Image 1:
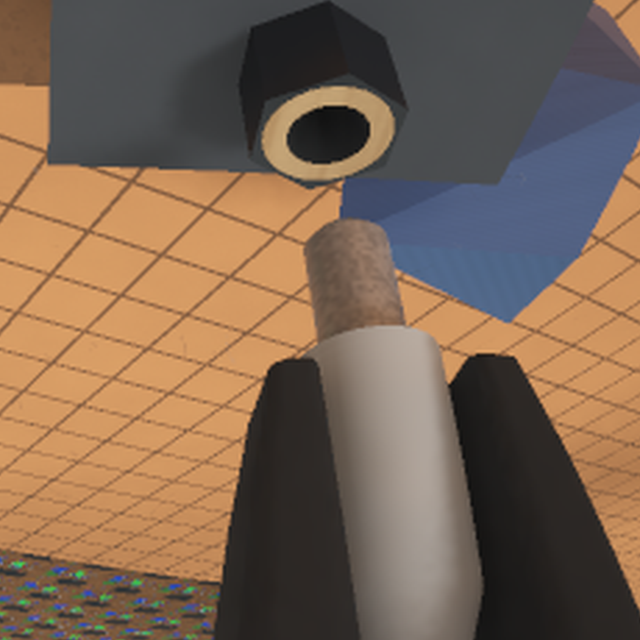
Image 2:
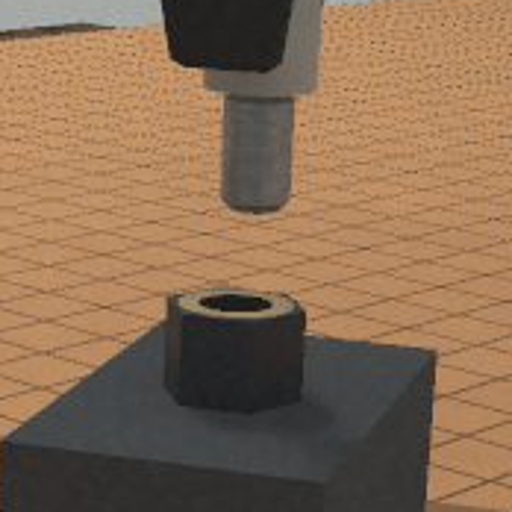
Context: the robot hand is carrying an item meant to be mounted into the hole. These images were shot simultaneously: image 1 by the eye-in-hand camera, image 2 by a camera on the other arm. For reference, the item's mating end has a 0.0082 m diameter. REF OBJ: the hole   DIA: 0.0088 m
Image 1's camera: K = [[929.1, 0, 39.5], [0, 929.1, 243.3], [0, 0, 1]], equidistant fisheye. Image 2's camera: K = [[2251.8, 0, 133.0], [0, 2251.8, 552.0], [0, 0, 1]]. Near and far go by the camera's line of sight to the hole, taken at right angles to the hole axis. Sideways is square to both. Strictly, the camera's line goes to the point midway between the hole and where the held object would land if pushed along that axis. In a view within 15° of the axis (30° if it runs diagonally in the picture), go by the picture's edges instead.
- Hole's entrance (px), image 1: [328, 135]
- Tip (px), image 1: [343, 236]
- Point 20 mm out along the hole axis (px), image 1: [363, 301]
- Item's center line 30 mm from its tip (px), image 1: [393, 540]
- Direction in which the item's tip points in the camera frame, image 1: [0.03, -0.80, 0.60]
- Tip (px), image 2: [254, 209]
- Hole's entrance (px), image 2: [235, 303]
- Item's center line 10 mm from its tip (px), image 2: [258, 122]
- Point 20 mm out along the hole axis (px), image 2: [243, 134]
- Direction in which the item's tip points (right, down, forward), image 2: [-0.03, 0.94, 0.35]
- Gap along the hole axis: 11.4 mm
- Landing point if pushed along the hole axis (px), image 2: [249, 305]
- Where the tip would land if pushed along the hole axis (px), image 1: [324, 147]
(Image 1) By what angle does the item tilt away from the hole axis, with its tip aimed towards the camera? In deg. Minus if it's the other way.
0
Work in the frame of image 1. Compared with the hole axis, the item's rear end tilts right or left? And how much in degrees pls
0°
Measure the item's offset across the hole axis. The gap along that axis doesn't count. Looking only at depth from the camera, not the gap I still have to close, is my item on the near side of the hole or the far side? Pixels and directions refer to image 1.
It's on the far side.
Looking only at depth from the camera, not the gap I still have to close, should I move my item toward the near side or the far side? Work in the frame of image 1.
Toward the near side.
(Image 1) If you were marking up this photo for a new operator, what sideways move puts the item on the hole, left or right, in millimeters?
Right, 0.7 mm
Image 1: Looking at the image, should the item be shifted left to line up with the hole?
No
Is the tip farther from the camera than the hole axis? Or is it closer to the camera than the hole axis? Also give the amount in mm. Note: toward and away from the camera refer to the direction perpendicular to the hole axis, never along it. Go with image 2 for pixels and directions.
Closer, 0.4 mm
